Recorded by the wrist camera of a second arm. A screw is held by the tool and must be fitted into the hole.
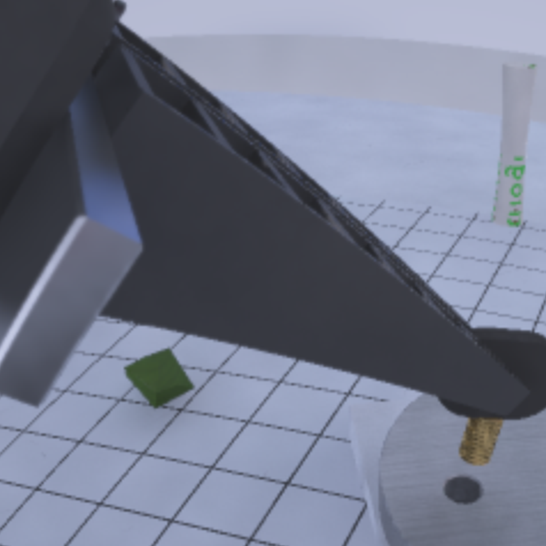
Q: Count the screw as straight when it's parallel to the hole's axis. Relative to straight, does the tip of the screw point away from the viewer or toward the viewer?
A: toward
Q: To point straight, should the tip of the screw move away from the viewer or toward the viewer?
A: away
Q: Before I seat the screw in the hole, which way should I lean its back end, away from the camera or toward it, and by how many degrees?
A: Toward the camera, by 9 degrees.
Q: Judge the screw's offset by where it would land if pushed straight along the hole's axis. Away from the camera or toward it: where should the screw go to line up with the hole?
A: Toward it
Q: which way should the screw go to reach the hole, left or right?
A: left
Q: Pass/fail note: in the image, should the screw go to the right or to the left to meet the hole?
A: To the left
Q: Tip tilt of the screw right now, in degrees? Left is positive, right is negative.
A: +7°
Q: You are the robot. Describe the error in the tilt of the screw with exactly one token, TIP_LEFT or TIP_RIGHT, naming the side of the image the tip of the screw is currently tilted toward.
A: TIP_LEFT
